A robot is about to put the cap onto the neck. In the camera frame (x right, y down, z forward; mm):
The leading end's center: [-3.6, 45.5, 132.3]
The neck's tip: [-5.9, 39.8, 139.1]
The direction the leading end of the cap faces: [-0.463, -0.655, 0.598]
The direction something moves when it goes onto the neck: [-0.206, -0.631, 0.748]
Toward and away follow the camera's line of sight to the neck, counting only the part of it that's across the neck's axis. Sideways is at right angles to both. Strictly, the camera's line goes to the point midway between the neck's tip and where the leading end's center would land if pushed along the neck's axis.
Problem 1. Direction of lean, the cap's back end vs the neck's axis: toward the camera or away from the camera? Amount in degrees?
away, 8°
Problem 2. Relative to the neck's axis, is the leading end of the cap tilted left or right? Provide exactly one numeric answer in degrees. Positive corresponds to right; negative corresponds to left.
-15
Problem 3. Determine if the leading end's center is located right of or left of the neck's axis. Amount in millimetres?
right, 0.4 mm
